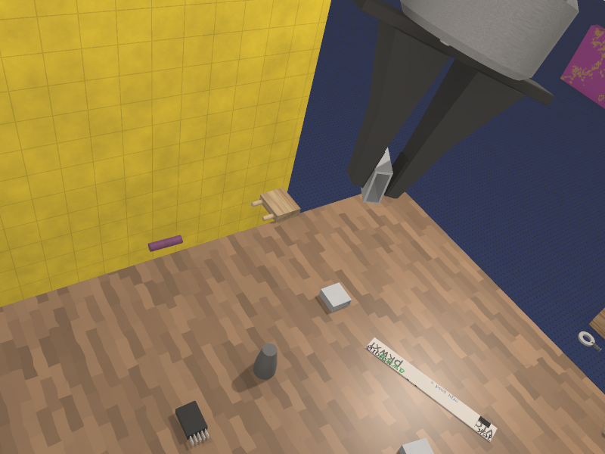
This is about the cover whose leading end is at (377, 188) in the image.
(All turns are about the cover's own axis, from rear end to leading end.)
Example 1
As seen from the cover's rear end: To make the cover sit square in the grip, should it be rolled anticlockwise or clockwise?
Anticlockwise
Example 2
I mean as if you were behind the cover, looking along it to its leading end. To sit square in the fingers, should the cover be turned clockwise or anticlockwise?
Anticlockwise
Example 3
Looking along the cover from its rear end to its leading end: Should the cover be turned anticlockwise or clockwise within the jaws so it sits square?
Anticlockwise
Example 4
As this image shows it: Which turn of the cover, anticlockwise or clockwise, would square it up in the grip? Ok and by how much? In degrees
Clockwise, 17 degrees
